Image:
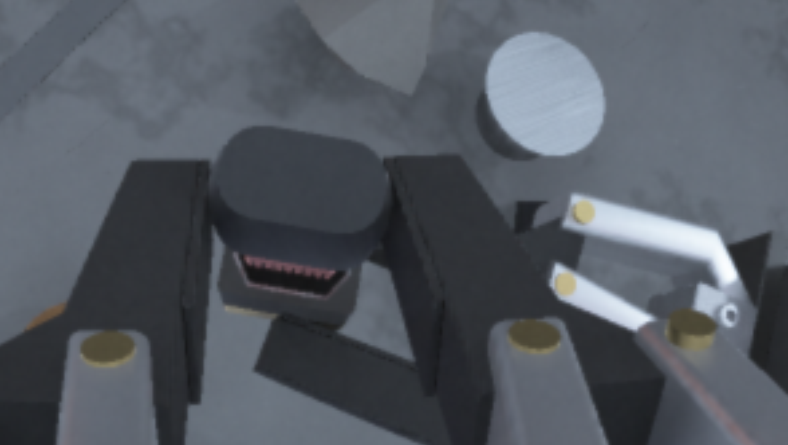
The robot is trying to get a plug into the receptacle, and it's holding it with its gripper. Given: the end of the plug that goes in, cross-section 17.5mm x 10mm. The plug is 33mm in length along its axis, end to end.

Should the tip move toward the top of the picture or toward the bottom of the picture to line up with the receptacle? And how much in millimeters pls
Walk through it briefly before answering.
Tip at (293, 240), receptacle at (293, 257)
Gap along the axis ≈ 10.2 mm
Pushed straight in, it lands at (291, 253)
Its miss has a component of 4.0 px toward the top of the picture
Scale that way ≈ 5.98 px/mm
Offset = 4.0 / 5.98 = 0.7 mm
So: Down, 0.7 mm
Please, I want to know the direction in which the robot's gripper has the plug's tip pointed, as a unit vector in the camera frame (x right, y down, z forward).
[-0.03, 0.29, 0.96]
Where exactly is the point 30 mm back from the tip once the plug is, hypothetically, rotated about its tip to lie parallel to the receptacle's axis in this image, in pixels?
(301, 185)
